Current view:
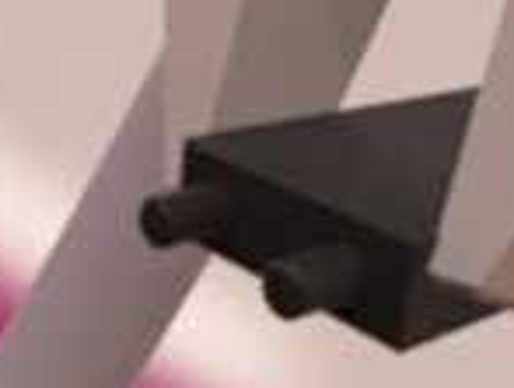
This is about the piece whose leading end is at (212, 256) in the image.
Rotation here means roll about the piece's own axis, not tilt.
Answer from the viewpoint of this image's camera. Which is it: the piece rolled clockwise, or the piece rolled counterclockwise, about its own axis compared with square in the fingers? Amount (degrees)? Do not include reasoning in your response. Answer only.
Clockwise, 7°
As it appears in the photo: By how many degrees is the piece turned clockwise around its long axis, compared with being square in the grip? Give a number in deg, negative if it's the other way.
7
